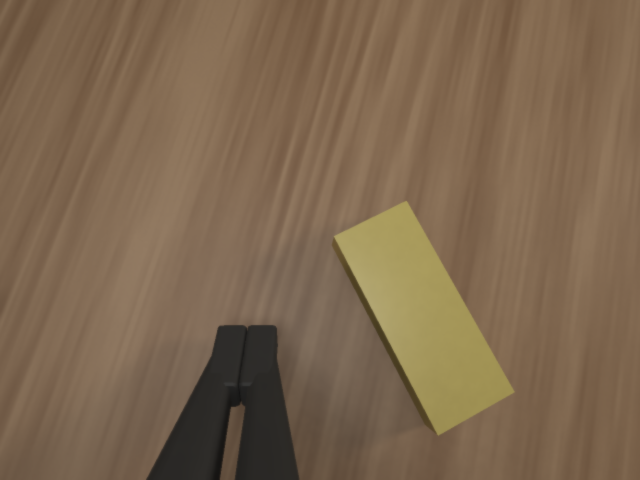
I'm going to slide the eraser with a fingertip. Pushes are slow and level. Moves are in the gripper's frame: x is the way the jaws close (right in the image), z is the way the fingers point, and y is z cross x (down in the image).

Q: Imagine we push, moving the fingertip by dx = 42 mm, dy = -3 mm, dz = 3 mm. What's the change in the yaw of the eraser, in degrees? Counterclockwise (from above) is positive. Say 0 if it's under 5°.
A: 0
